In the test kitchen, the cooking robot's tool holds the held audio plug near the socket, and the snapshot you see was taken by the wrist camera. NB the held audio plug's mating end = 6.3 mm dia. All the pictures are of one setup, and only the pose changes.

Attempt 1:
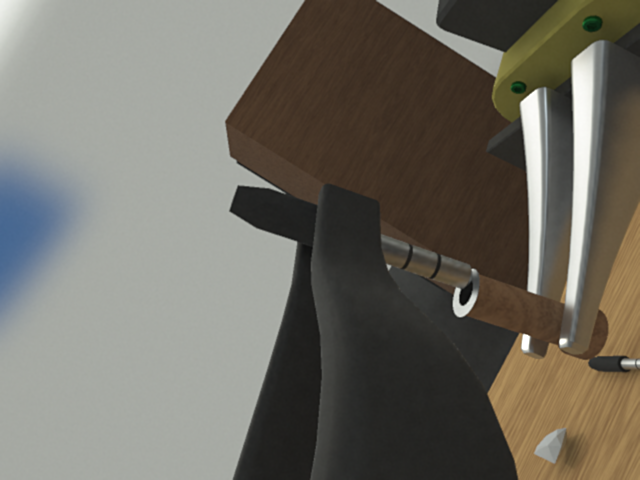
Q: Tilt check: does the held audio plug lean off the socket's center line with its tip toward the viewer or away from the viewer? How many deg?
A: away, 0.3°

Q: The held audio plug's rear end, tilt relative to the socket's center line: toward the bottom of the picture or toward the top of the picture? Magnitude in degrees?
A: 0.0°
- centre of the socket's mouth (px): [466, 292]
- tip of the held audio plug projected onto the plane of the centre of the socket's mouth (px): [471, 278]

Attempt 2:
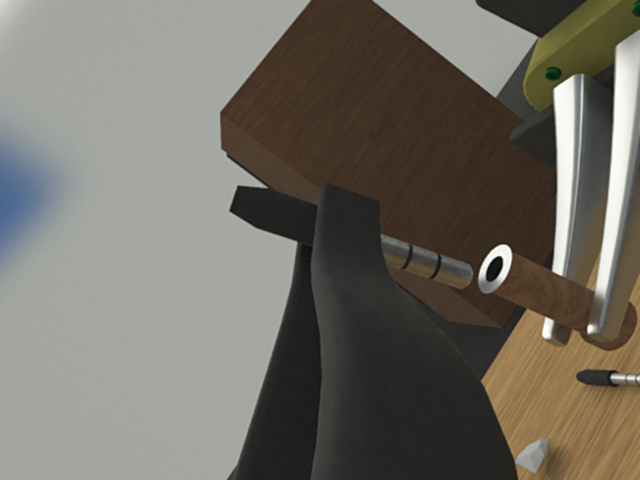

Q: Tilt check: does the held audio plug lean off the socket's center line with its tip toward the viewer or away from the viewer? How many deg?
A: toward, 1.3°

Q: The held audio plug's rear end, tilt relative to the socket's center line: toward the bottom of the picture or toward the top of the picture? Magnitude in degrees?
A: down, 5.5°
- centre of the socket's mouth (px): [494, 269]
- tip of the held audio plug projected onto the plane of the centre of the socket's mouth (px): [475, 281]

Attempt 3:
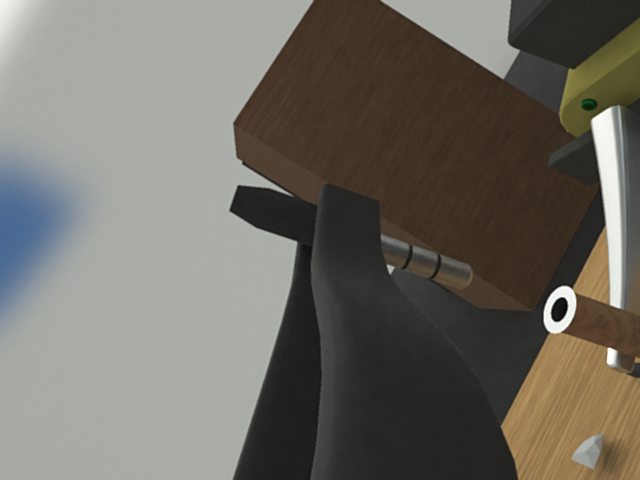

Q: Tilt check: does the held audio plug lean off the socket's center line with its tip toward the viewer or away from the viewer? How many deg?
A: away, 0.1°

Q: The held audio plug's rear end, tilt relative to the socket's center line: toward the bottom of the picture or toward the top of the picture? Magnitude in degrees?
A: up, 0.1°
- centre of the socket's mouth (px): [559, 309]
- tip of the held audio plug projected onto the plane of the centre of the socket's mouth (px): [559, 309]

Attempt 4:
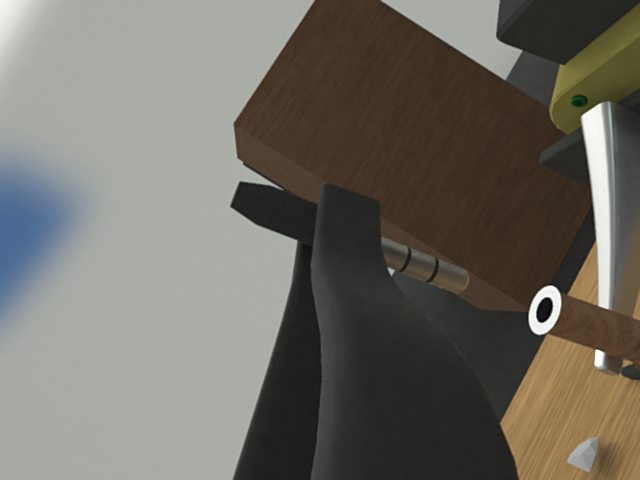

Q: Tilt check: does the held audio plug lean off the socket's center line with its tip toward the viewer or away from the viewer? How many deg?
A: away, 2.0°

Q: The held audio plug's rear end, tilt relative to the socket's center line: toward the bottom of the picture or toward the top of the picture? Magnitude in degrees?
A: up, 2.3°
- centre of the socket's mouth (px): [544, 310]
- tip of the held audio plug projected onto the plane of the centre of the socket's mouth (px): [535, 307]

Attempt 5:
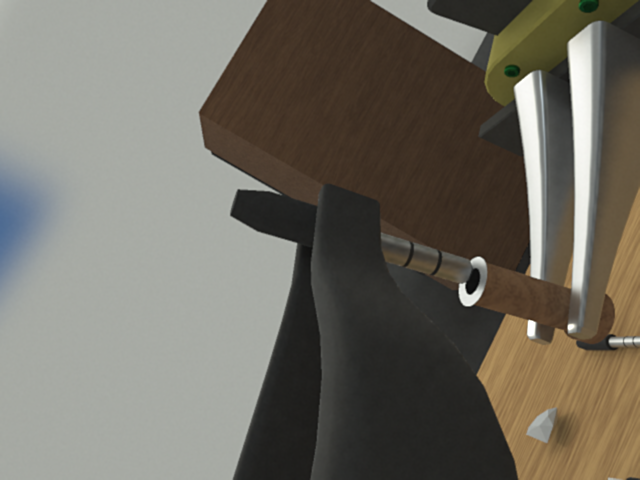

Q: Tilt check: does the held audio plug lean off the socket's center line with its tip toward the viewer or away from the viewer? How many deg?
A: 0.0°

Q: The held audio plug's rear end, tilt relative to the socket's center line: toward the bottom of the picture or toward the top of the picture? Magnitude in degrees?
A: 0.0°
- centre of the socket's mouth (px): [472, 281]
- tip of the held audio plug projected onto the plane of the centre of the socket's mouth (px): [469, 272]

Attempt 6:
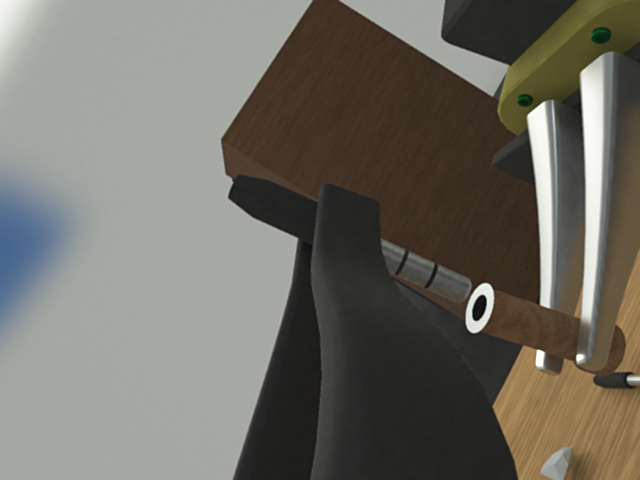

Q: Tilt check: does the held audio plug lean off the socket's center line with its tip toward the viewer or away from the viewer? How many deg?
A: toward, 10.0°

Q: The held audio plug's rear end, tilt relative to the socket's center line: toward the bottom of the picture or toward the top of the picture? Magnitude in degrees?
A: up, 6.1°
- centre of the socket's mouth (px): [479, 307]
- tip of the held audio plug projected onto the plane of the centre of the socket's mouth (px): [487, 299]

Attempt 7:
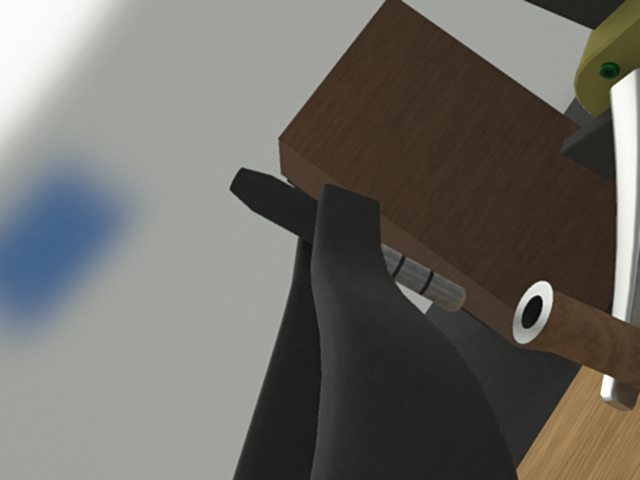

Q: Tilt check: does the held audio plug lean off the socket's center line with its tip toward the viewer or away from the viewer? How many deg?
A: toward, 6.0°

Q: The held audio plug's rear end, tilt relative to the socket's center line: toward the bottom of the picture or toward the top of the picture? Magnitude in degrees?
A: up, 5.4°
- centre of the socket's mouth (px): [532, 312]
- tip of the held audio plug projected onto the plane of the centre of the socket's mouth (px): [470, 306]

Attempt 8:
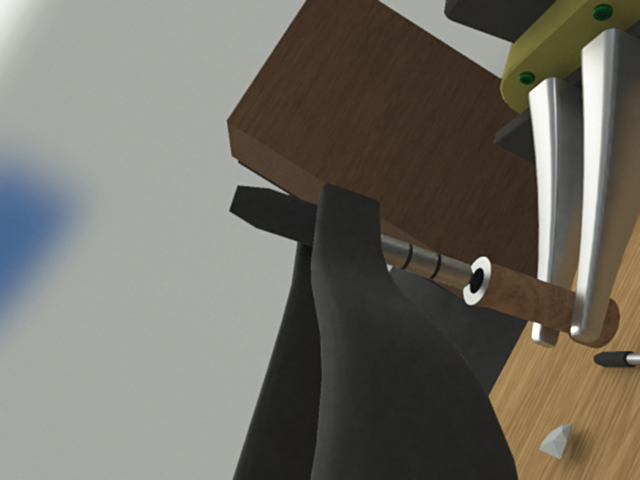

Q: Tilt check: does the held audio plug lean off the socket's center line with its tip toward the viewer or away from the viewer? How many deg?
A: 0.0°

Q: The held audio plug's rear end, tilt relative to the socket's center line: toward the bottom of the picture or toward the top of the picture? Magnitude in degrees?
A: 0.0°
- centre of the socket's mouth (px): [476, 280]
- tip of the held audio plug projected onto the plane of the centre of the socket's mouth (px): [476, 280]
